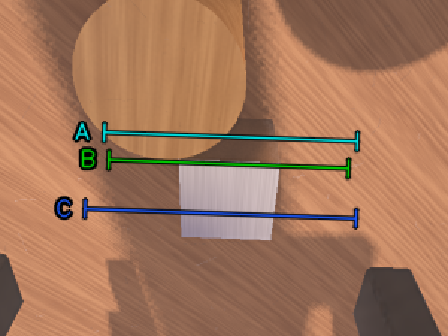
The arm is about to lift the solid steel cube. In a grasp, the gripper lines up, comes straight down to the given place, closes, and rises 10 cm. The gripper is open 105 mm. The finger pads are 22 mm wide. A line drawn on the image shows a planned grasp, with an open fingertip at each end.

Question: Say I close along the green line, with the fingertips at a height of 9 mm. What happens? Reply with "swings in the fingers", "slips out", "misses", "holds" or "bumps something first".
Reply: holds
